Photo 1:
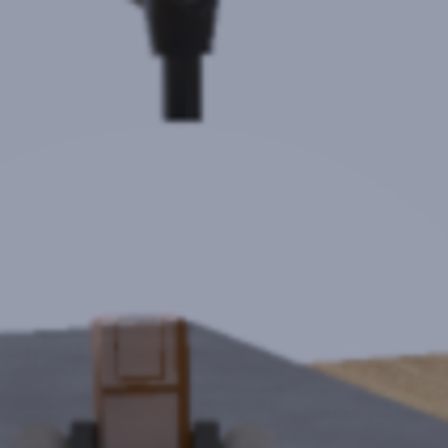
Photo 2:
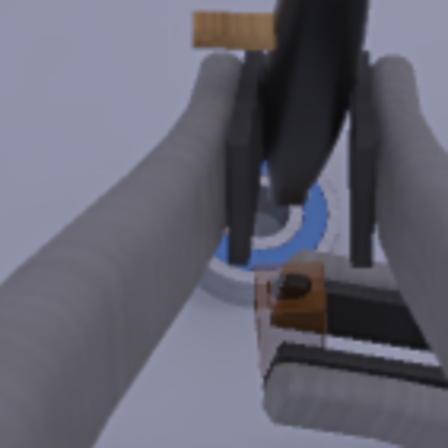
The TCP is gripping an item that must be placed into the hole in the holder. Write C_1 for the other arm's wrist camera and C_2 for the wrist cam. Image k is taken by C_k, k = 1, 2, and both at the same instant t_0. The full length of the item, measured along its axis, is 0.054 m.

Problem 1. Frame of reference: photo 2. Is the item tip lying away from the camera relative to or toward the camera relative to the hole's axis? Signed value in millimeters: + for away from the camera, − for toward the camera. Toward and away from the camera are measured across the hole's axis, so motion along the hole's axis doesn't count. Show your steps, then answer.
Photo 2: tip at x=287, y=196, hole at x=289, y=286
Photo 1: tip at x=182, y=121, hole at x=138, y=317
Let g be the gap along the axis, d the offset away from photo 2's camera, and s the offset to the right in photo 2
s ≈ 0.1 mm
In photo 2 it looks 12.0 mm out along the axis: 0.45 g + 0.89 d = 12.0
In photo 1 it looks 17.6 mm out along the axis: 1.0 g - 0.05 s = 17.6
Solving: g = 17.6 mm, d = 4.6 mm
Answer: 4.6

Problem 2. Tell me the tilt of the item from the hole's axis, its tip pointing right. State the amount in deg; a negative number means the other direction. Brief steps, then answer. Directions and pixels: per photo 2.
Tip at x=287, y=196
30 mm back along its center line: x=312, y=63
If it were straight, that would be at x=283, y=63
The difference has a component of 28.5 px right
At about 8.72 px/mm, that's 28.5 / 8.72 = 3.3 mm
Its tail end leans asin(3.3 / 30) = 6° that way, so its tip points left
Answer: -6

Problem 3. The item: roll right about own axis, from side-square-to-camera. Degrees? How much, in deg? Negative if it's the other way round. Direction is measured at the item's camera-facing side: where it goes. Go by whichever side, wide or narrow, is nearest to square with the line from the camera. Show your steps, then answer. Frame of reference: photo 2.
Across its tip, its midline runs from x=266, y=196 to x=308, y=196
Square to the camera, that would run from x=267, y=192 to x=308, y=200
So it's rolled about 11° right
Answer: 11

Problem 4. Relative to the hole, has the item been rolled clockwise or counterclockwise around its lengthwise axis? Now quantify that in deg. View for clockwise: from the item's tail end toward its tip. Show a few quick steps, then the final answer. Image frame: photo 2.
Across its tip, its midline runs from x=266, y=196 to x=308, y=196
Matched to the hole, that would run from x=266, y=196 to x=308, y=196
So it's rolled about 0°
Answer: 0°
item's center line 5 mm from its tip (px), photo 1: x=181, y=64
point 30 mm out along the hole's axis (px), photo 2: x=286, y=177
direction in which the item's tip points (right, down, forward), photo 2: [-0.12, 0.54, 0.83]
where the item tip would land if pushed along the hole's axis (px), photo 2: x=289, y=257
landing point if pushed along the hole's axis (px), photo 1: x=187, y=315
